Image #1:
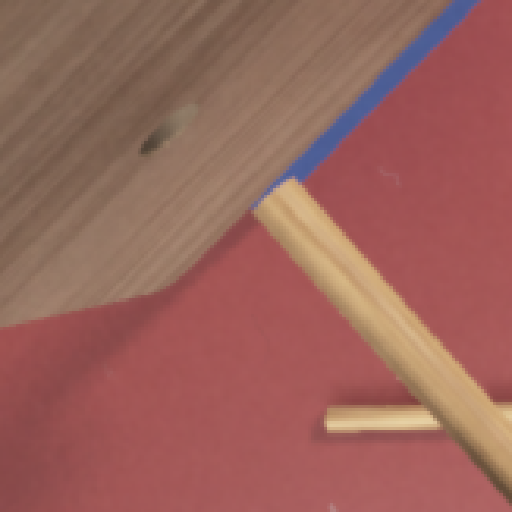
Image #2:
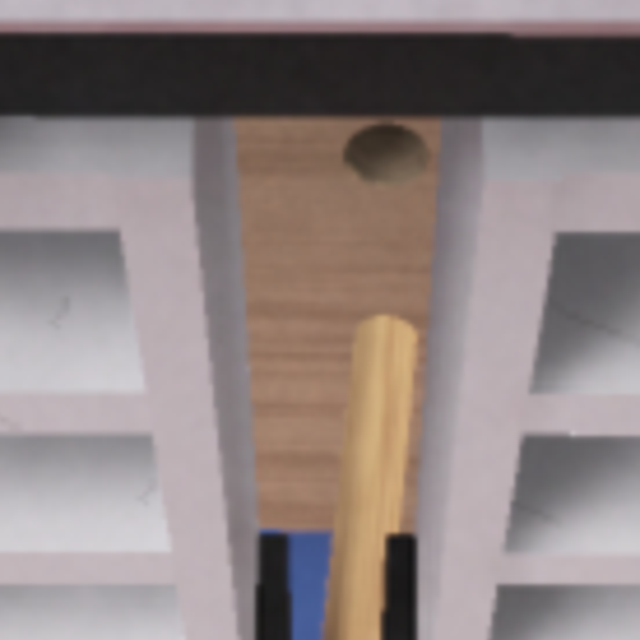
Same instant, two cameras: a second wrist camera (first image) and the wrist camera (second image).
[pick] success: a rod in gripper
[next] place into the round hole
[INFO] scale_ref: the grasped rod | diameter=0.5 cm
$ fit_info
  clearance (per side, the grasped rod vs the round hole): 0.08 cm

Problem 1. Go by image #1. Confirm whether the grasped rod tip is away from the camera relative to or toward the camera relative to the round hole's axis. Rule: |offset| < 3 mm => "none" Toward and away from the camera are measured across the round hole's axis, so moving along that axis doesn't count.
away
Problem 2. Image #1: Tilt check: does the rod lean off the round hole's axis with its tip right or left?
right
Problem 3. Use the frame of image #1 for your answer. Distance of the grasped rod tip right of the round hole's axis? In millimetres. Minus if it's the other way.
2.4
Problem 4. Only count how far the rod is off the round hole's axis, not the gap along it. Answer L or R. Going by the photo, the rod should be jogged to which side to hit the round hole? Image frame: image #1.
L
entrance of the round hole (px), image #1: (169, 130)
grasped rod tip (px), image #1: (274, 195)
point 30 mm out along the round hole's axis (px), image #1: (422, 385)
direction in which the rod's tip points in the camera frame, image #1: [-0.66, -0.75, 0.02]
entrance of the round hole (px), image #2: (386, 156)
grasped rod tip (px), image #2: (385, 336)
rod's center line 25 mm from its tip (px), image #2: (358, 604)
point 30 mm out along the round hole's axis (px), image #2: (376, 482)
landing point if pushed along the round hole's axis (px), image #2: (387, 256)
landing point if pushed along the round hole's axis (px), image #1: (211, 133)
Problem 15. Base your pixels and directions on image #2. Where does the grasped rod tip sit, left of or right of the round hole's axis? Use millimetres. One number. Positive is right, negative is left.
0.3
